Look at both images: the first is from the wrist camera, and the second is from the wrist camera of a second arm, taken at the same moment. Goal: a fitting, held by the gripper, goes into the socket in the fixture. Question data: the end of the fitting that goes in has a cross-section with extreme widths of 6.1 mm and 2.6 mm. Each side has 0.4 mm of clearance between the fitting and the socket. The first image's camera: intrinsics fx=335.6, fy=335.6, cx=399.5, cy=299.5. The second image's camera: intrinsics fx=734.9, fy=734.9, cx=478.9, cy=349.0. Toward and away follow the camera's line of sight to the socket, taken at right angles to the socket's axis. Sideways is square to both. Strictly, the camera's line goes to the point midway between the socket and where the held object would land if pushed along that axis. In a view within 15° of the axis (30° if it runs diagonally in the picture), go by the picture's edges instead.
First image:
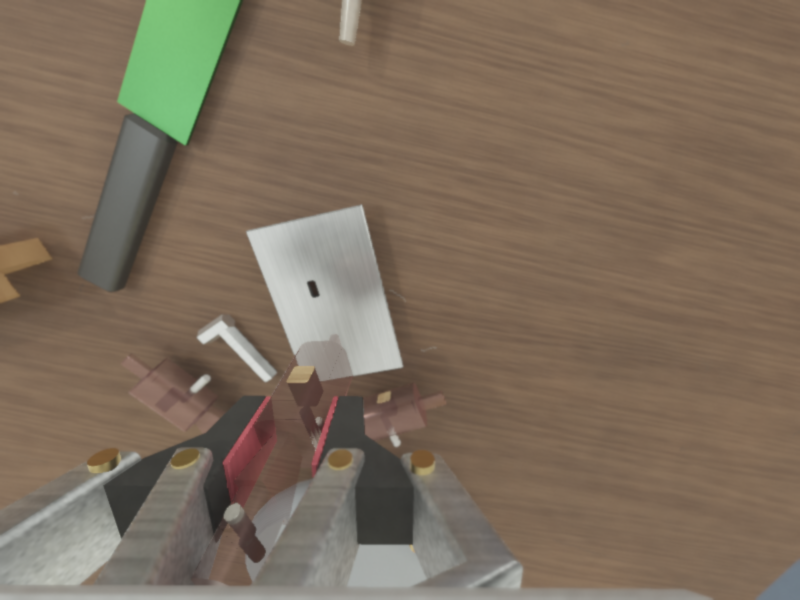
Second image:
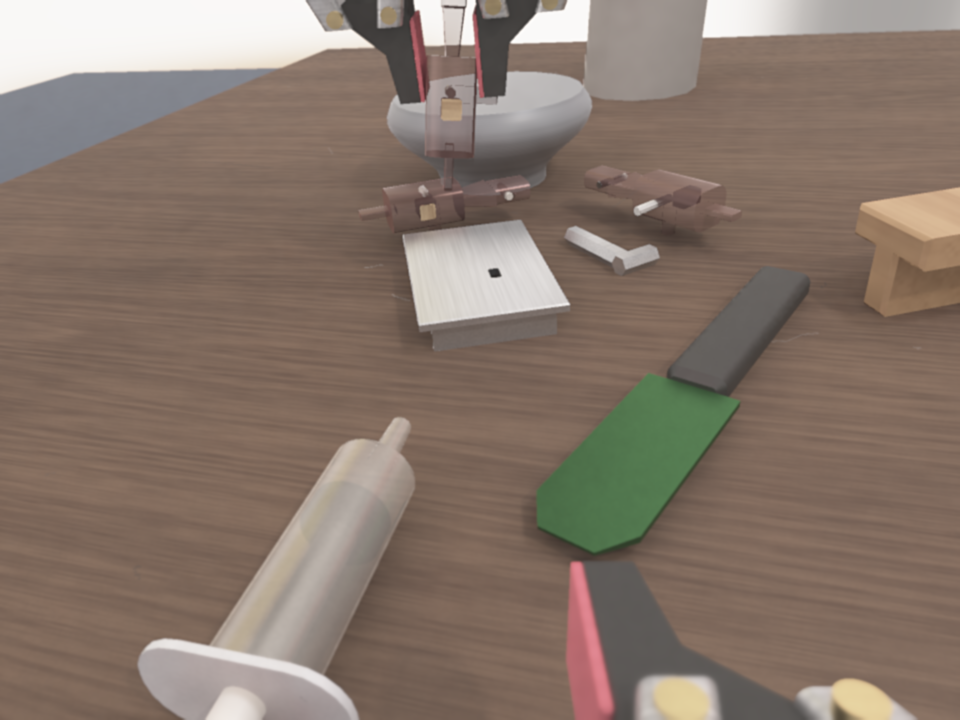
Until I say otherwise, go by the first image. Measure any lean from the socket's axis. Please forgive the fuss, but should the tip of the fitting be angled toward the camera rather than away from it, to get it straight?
No

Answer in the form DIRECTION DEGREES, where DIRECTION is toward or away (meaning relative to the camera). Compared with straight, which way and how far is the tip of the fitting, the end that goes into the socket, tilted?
toward 11.4

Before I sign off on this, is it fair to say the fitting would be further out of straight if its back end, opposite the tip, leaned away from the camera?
Yes

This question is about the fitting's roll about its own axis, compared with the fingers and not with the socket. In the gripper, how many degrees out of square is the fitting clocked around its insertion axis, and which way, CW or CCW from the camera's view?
8.6° CCW

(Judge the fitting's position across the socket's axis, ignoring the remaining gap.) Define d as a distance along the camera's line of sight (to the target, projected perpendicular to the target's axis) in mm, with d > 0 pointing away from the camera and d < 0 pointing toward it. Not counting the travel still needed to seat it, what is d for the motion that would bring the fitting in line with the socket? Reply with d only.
-1

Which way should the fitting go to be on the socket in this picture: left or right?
left

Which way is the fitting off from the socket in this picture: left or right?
right
